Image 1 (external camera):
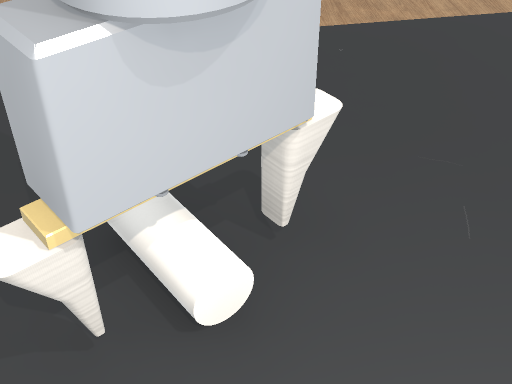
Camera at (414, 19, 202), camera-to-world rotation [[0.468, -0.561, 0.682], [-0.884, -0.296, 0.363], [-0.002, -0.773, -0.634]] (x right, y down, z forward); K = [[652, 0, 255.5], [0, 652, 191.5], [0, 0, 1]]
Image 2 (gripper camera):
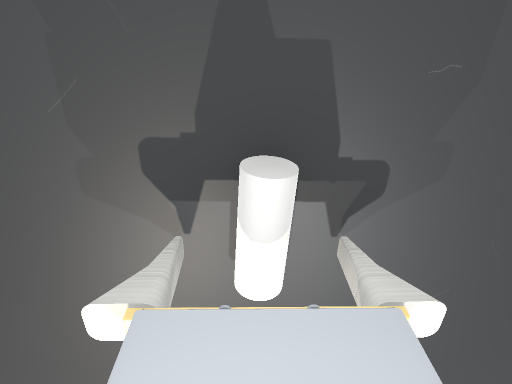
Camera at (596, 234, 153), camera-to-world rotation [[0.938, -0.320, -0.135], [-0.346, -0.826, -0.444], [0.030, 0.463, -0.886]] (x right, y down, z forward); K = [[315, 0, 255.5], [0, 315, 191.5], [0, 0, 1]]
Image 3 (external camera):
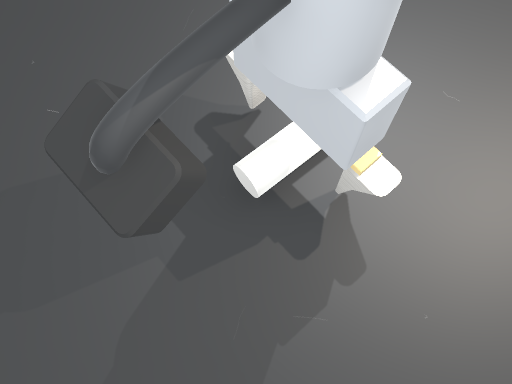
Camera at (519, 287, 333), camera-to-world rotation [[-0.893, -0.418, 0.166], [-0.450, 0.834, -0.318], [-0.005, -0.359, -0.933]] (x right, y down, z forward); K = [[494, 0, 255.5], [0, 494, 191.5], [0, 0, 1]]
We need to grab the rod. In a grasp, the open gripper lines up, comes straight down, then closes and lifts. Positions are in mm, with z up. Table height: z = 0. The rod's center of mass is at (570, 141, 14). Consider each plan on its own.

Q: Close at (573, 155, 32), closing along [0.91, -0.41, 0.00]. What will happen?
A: The fingers miss it, and close on air.

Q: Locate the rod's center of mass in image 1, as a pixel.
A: (172, 242)

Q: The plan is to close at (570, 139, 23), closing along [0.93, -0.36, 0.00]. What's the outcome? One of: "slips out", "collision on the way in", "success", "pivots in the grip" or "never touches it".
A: slips out

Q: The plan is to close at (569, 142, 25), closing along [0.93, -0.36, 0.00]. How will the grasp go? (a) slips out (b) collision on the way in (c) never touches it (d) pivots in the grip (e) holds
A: a

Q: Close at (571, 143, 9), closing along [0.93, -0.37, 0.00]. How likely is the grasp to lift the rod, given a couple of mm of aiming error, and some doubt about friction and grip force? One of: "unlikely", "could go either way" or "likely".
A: likely

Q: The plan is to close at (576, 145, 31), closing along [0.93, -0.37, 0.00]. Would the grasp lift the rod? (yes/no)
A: no

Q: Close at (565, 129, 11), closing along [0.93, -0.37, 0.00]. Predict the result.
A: It's held firmly, and lifts cleanly.

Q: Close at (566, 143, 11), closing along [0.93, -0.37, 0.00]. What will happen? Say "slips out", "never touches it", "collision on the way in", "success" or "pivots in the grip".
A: success

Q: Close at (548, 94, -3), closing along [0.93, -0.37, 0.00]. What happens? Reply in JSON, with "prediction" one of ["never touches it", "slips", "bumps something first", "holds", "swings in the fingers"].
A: {"prediction": "bumps something first"}
